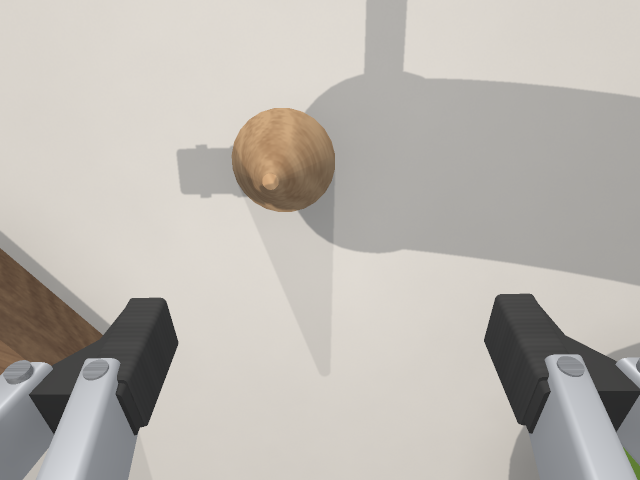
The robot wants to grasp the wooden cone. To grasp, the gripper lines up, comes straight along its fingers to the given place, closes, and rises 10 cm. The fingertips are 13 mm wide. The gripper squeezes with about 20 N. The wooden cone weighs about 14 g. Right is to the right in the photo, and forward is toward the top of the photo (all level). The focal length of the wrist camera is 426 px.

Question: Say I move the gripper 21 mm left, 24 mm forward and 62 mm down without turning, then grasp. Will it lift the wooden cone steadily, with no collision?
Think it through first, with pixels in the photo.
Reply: Open fingertips: [167, 179] and [377, 175]
Their height above the table: 23 mm
Way in: clear.
The fingers overlap it by 19 mm from their tips.
Width at the pads: 21 mm
Once gripped, the pads press on it about 25° from head-on.
Weight: about 14 g
Center of mass: [280, 166]
The pads can hold that.
Answer: Yes

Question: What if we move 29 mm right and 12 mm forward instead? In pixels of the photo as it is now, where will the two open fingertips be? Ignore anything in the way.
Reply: [291, 276] and [622, 272]

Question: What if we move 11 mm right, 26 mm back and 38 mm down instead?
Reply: [250, 331] and [471, 329]
